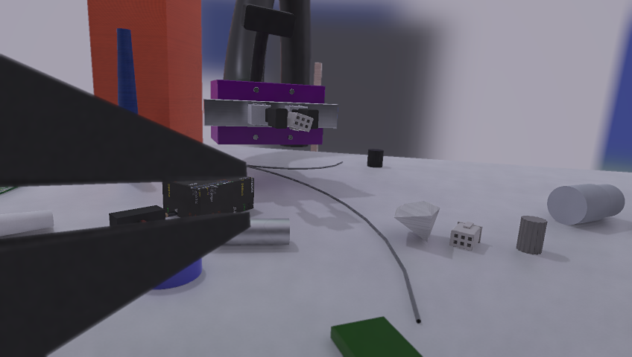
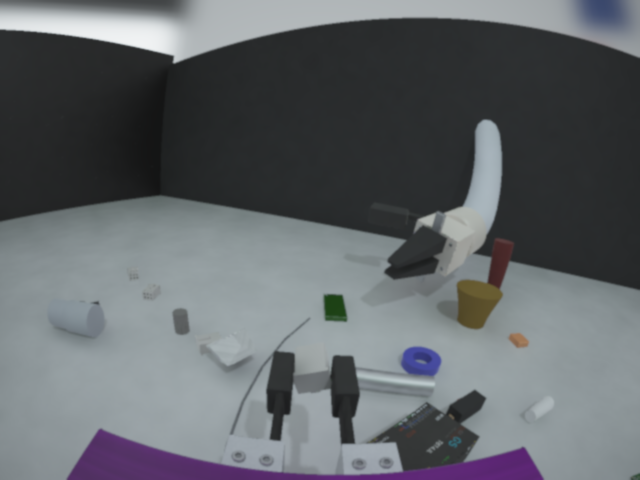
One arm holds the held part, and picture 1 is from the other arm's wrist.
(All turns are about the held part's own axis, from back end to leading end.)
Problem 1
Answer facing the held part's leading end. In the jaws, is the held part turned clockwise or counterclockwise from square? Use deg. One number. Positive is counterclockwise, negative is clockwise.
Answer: -17
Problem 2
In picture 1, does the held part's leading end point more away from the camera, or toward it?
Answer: toward
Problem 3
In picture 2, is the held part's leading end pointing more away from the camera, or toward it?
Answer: away
